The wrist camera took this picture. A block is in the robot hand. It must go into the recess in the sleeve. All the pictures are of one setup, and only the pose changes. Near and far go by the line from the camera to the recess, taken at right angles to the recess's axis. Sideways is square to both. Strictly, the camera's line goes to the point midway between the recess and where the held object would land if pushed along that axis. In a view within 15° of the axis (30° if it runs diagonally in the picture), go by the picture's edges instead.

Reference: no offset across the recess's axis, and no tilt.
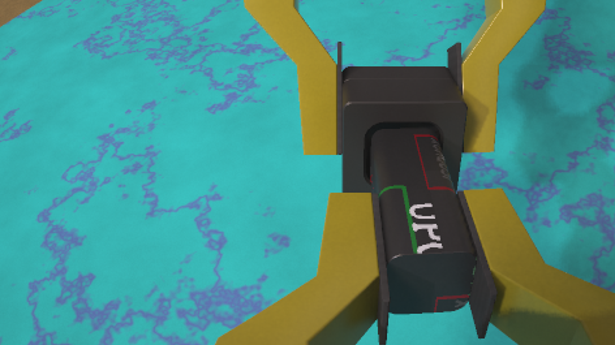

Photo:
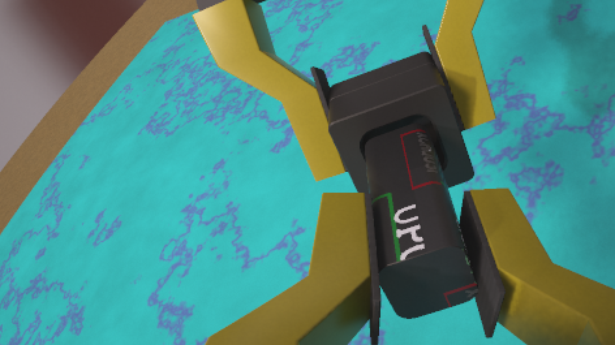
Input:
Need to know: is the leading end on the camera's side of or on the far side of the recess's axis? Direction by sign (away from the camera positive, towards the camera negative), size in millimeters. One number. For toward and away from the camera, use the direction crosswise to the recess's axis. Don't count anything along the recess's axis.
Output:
0.3
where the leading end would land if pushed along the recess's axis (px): (402, 155)

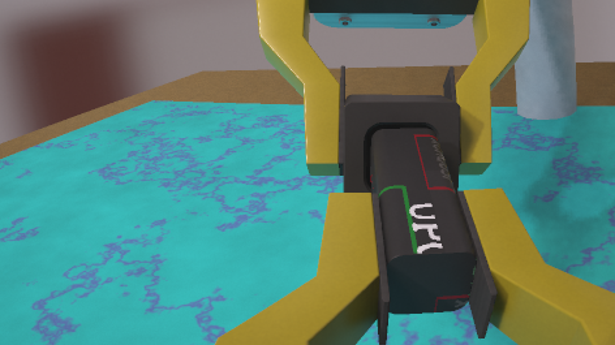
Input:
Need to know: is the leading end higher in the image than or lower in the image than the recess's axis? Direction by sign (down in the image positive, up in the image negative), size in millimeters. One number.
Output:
-1.9
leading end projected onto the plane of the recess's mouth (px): (401, 153)

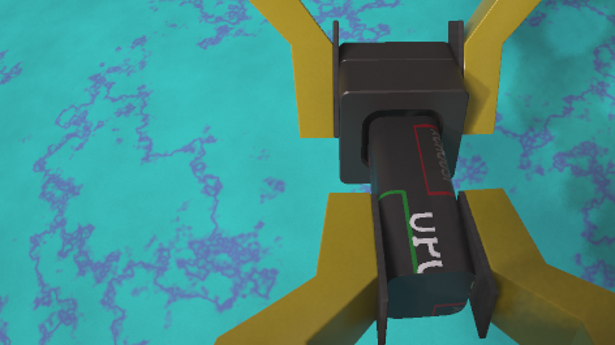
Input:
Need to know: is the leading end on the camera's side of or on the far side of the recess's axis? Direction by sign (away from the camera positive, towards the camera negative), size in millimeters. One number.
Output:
0.1
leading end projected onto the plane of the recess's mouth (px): (401, 141)

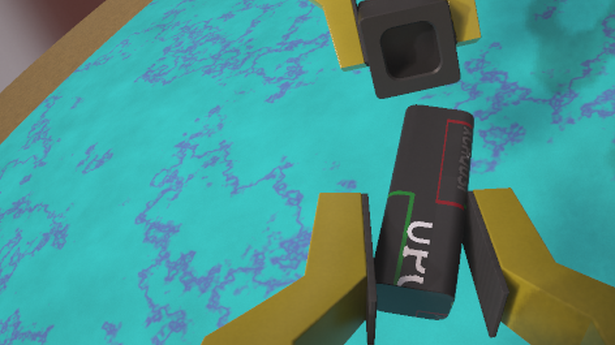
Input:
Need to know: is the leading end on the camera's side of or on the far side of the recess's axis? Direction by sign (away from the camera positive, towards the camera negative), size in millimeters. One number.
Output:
-0.4
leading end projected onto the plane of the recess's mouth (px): (410, 51)

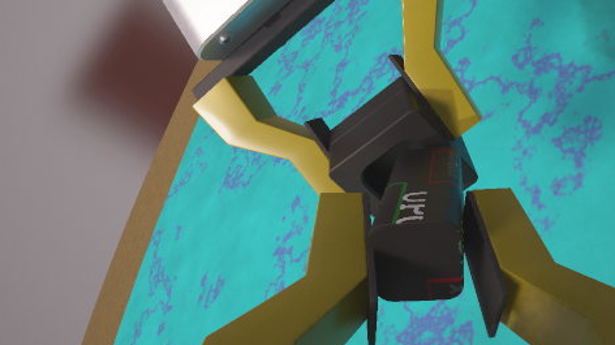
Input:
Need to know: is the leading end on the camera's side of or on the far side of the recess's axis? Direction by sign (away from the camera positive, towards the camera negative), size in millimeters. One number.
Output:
-3.1
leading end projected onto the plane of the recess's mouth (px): (426, 163)

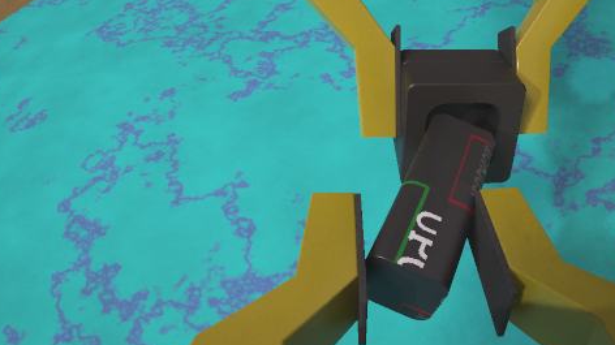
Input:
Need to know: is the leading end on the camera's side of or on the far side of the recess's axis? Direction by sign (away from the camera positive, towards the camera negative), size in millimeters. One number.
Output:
-1.5
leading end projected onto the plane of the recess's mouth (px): (453, 136)

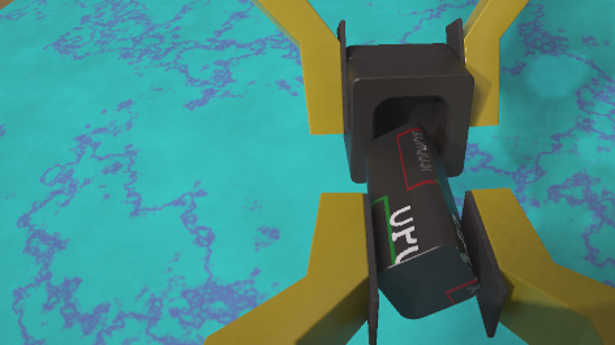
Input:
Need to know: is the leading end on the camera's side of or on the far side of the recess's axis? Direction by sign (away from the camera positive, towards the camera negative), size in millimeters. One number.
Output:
4.7
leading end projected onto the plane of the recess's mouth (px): (401, 151)
